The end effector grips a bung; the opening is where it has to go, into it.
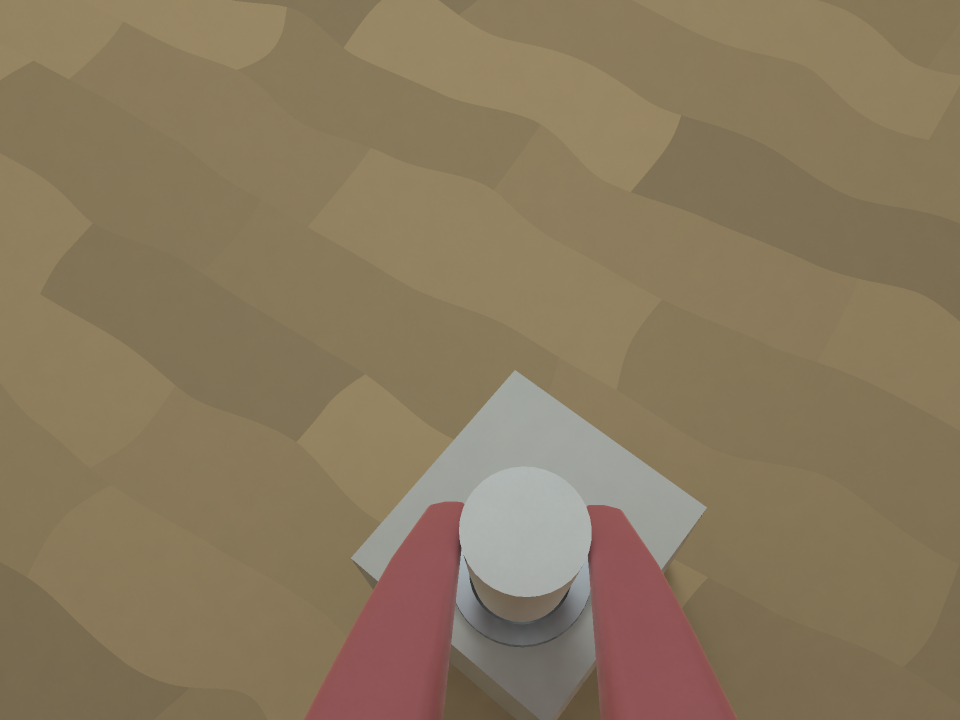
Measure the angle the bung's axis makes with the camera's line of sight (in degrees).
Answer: 12
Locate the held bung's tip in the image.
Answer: [520, 572]
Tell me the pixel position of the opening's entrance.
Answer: [520, 571]
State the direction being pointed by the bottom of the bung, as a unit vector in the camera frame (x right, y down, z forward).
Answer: [0.02, 0.43, 0.90]
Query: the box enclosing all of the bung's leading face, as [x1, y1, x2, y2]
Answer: [472, 525, 568, 621]
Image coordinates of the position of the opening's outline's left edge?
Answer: [469, 572]
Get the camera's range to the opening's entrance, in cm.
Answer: 20.8 cm
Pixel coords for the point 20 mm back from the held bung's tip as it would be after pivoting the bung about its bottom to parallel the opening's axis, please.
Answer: [520, 549]
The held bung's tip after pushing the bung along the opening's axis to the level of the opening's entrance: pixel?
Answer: [520, 580]
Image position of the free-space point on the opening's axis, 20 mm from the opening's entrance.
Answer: [520, 549]
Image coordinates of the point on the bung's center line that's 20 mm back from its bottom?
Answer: [523, 549]
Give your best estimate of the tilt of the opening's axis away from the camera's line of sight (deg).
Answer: 13
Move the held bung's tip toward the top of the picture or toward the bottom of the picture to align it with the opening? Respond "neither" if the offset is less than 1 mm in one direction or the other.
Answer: up
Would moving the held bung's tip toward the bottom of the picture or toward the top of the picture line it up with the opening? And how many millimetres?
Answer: 2.0 mm up
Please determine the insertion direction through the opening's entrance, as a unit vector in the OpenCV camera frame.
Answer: [0.04, 0.43, 0.90]
